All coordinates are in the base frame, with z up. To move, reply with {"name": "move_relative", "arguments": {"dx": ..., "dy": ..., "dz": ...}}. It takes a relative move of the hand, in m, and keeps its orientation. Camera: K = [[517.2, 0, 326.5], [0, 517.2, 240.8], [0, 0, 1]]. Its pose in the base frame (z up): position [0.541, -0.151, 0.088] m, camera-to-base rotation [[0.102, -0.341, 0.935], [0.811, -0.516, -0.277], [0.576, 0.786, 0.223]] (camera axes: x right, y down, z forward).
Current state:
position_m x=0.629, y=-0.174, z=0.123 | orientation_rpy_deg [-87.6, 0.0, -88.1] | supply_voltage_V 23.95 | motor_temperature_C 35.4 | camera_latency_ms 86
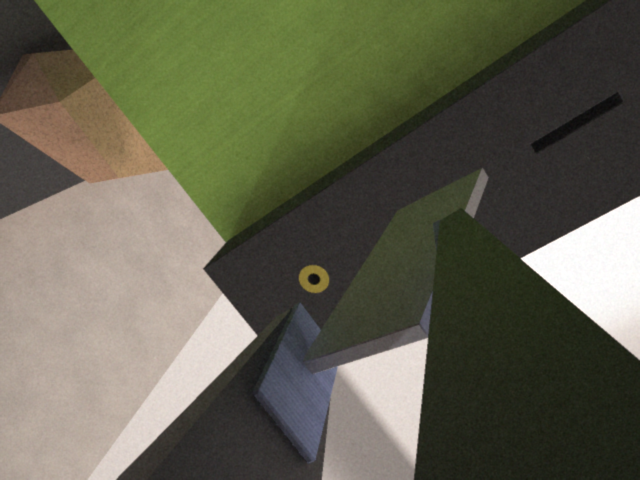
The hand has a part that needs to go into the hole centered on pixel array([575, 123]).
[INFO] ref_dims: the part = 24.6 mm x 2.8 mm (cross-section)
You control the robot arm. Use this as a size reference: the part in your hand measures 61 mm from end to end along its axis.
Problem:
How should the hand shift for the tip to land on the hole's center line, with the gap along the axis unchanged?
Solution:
{"name": "move_relative", "arguments": {"dx": -0.002, "dy": 0.038, "dz": 0.010}}
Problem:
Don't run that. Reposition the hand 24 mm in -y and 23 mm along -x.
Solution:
{"name": "move_relative", "arguments": {"dx": -0.023, "dy": -0.024, "dz": 0.000}}
